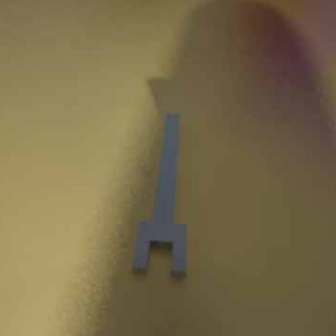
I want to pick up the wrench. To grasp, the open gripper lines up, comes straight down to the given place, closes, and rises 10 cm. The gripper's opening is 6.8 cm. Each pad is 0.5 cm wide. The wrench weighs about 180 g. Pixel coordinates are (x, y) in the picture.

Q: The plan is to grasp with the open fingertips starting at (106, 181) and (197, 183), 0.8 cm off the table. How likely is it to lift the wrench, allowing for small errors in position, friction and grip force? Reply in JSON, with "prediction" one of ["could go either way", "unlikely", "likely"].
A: {"prediction": "could go either way"}
